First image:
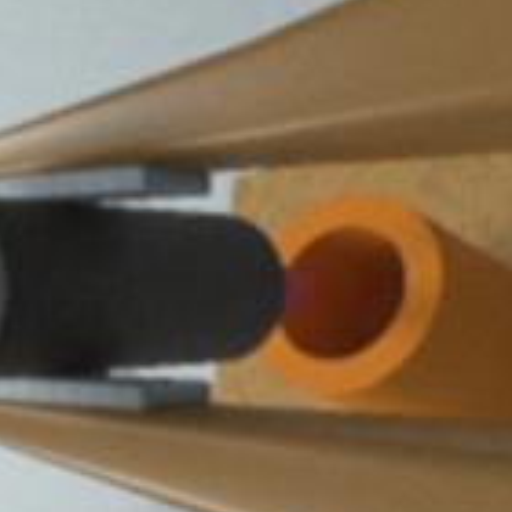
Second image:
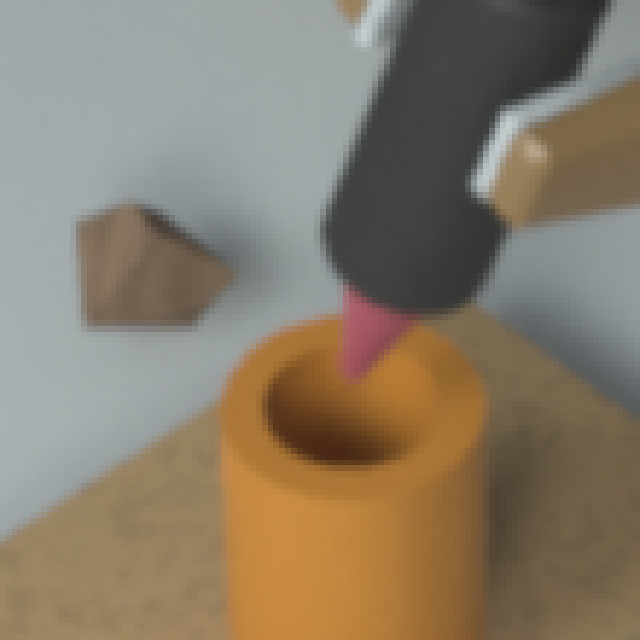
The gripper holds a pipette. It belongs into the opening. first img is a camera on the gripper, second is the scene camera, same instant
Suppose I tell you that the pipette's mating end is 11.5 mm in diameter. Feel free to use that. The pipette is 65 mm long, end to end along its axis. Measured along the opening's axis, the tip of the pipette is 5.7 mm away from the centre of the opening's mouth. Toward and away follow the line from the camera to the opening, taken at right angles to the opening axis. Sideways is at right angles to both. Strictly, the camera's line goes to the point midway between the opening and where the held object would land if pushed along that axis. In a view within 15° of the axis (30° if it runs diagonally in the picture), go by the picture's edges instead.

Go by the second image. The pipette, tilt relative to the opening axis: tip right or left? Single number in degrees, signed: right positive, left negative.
-15
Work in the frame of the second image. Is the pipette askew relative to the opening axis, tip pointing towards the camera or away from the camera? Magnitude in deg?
Away, 10°
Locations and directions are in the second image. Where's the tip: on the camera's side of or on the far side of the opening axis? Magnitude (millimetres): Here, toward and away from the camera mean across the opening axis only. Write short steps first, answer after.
The second image: tip at [352, 370], opening at [352, 404]
The first image: tip at [306, 287], opening at [338, 292]
Let g be the gap along the axis, d the offset away from the second image's camera, and s the offset to the right in the second image
s ≈ 0.1 mm
In the second image it looks 3.3 mm out along the axis: 0.72 g + 0.7 d = 3.3
In the first image it looks 1.2 mm across the axis (down is positive): -0.98 d + 0.2 s = 1.2
Solving: g = 5.8 mm, d = -1.2 mm
So: Camera's side, 1.2 mm
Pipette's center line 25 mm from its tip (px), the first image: [192, 288]
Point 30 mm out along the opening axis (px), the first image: [185, 217]
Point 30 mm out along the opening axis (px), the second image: [347, 175]
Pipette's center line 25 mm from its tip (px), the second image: [419, 214]
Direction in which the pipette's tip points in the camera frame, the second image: [-0.30, 0.69, 0.66]
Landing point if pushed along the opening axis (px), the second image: [353, 413]
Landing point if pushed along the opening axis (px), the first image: [333, 300]
